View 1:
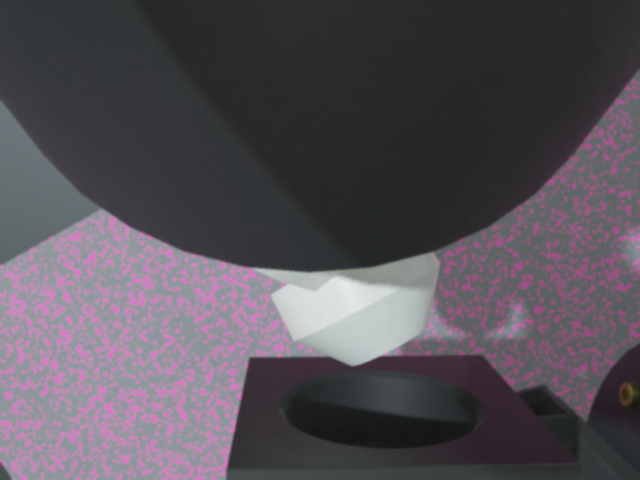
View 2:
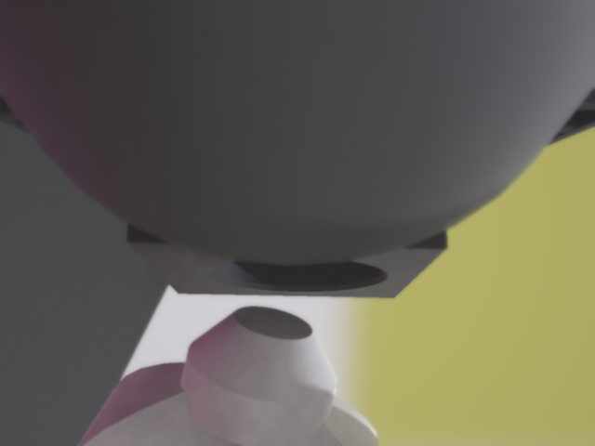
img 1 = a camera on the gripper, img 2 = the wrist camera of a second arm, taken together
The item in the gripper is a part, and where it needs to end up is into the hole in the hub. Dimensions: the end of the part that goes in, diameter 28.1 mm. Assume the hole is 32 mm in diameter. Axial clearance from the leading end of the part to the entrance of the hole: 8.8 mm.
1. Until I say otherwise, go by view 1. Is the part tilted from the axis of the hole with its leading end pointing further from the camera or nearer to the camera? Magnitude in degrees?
9.3° nearer

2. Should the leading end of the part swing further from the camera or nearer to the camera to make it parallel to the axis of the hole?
further

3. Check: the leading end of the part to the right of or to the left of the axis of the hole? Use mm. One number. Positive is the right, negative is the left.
1.3

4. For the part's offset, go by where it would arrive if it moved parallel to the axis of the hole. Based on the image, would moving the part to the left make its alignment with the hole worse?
No

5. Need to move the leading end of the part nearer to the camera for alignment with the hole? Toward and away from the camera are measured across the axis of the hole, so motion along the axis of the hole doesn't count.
yes

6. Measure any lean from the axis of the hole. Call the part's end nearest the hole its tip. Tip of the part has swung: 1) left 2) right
2

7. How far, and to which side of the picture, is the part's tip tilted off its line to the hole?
28.7° to the right
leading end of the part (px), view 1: [388, 345]
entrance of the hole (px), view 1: [380, 403]
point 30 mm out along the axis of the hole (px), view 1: [383, 224]
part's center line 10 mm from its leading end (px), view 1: [361, 293]
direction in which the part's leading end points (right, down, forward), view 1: [0.46, 0.88, -0.07]
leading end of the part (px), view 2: [273, 321]
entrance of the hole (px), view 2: [297, 276]
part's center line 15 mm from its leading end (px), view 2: [255, 396]
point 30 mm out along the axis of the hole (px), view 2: [294, 445]
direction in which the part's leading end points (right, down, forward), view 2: [0.23, -0.95, -0.20]
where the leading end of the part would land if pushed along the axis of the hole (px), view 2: [274, 274]
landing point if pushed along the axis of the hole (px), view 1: [388, 394]

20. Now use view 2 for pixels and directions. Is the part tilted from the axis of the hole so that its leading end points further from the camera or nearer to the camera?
nearer

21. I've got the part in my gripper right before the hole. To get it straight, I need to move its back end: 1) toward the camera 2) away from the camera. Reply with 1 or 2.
1
